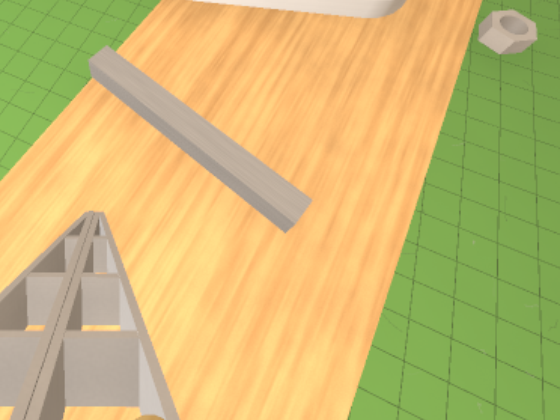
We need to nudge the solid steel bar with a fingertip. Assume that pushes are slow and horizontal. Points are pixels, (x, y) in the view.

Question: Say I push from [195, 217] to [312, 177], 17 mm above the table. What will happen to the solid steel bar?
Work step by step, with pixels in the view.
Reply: In the view, it goes mostly right.
The center of mass is at [187, 130]. Projected to the push's height, it's at [188, 125].
The push's line passes below the center of mass.
Pushing right, below the center of mass, turns it counterclockwise.
Answer: It slides, and turns counterclockwise by about 20° (seen from above).
